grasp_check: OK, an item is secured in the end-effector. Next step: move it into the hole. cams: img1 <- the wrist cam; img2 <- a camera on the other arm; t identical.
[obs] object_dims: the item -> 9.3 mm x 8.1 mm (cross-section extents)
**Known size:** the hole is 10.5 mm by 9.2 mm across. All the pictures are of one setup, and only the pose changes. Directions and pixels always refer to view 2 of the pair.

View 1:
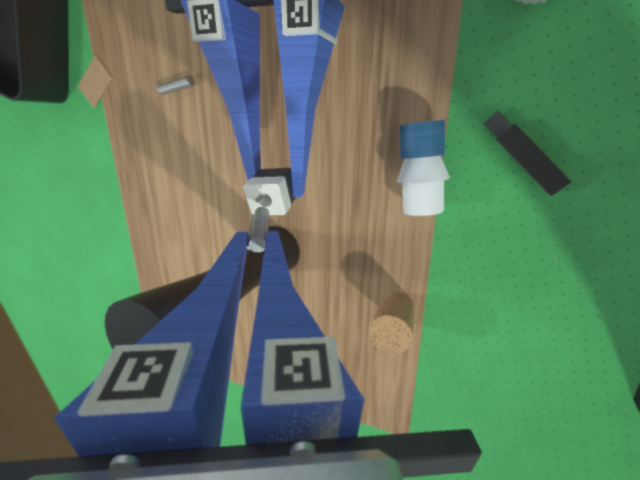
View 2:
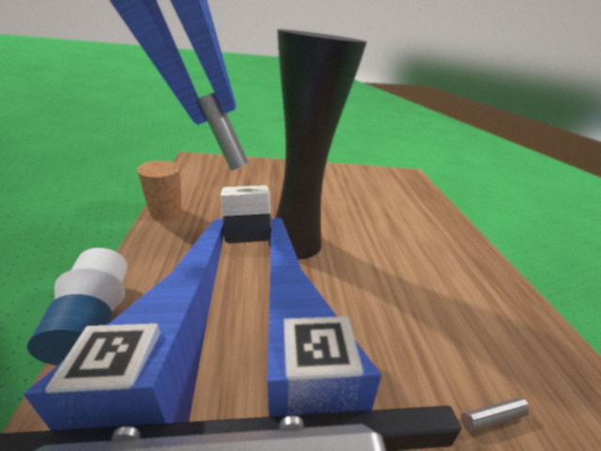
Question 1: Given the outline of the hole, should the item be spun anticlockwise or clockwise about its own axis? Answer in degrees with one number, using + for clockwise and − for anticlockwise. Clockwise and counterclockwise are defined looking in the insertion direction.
9

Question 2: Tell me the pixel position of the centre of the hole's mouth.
[245, 190]

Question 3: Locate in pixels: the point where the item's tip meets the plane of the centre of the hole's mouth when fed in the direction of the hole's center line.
[240, 189]

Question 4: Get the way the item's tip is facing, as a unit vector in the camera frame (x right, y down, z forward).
[0.35, 0.85, 0.39]

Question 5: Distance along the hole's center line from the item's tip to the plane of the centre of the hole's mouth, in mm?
10.9 mm

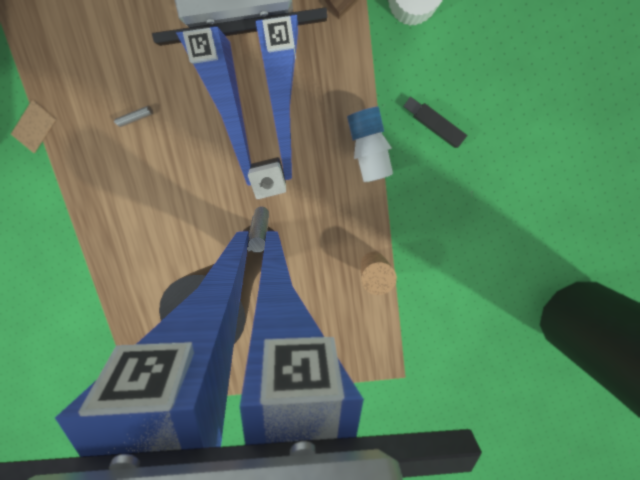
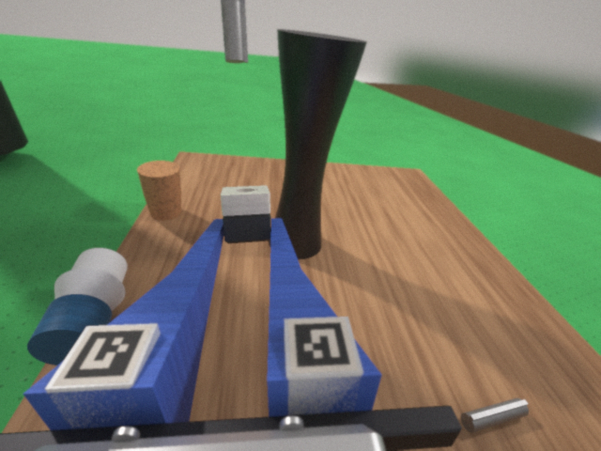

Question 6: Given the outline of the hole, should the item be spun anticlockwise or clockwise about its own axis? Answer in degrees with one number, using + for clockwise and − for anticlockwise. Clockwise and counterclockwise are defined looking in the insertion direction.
14

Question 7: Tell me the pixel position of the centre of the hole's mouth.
[245, 190]

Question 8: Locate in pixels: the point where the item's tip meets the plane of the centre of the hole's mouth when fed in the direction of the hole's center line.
[243, 191]

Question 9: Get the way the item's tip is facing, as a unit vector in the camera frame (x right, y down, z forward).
[0.01, 0.95, 0.31]

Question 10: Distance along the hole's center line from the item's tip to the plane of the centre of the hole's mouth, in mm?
55.2 mm
